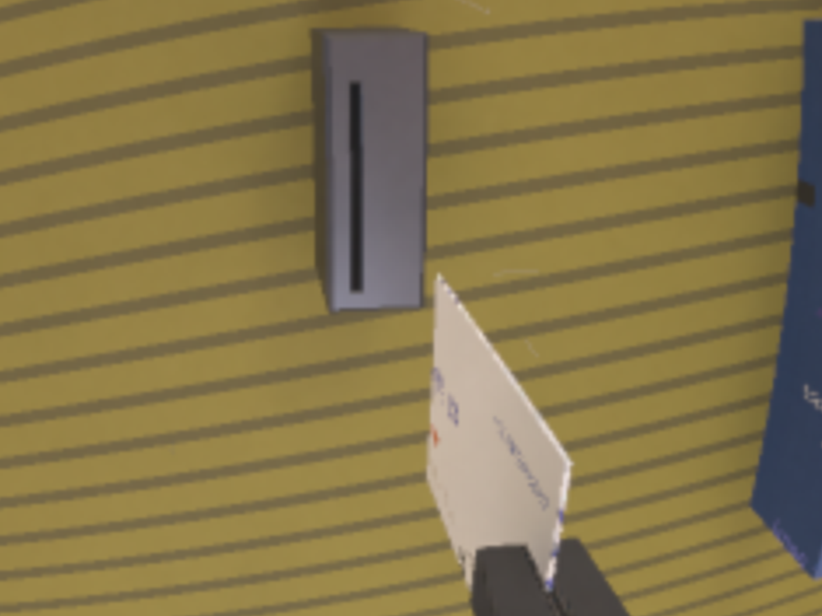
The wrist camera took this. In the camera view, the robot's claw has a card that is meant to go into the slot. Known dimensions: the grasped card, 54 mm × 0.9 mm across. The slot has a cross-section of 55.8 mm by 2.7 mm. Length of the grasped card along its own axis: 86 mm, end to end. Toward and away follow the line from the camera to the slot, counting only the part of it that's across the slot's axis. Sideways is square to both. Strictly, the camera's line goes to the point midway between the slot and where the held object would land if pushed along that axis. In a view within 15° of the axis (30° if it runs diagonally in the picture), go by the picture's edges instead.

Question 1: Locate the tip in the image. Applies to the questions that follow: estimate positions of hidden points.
(433, 381)
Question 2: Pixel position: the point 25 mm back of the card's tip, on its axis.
(458, 429)
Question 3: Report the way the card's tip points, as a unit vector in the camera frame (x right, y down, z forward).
[-0.02, -0.33, 0.94]
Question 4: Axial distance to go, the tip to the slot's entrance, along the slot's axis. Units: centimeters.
Hard to tell from nearly end-on: probably 1.70 to 4.10 cm. A side view would help.
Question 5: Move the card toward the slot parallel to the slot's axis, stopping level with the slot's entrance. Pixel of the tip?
(410, 333)
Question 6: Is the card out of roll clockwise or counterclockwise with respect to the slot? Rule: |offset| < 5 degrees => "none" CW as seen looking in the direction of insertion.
none
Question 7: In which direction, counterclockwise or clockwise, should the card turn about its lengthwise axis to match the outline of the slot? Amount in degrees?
0 degrees
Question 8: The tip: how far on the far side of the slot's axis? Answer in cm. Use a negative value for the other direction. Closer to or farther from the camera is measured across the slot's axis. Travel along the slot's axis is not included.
4.29
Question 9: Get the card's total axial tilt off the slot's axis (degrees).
1
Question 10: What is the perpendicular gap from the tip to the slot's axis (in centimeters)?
4.32
